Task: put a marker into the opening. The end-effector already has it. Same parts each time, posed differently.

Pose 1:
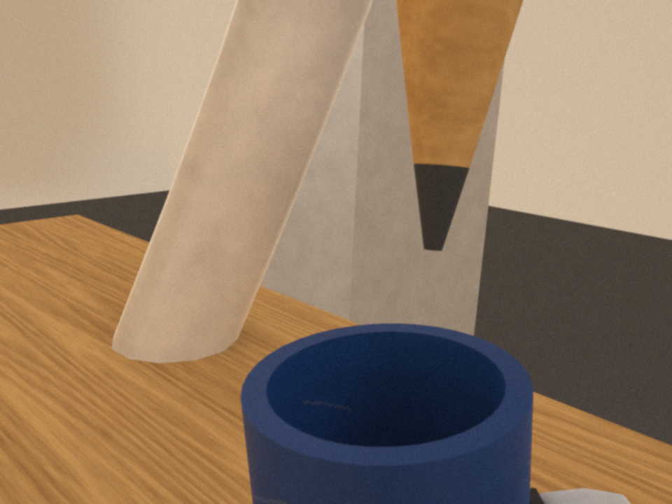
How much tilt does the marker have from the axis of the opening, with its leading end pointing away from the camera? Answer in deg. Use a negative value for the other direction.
-11
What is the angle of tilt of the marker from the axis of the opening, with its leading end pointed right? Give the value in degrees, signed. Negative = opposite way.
-7
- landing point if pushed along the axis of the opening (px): (434, 328)
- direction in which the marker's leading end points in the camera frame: [-0.08, 0.99, 0.11]

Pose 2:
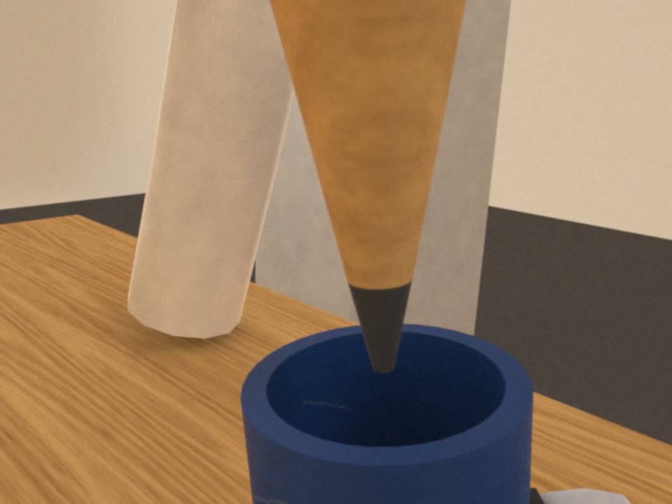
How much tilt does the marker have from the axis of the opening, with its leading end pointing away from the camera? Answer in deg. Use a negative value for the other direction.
0
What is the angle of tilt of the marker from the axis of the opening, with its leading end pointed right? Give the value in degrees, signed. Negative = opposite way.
0
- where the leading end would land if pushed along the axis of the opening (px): (383, 378)
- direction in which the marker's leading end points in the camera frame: [0.06, 0.96, 0.28]
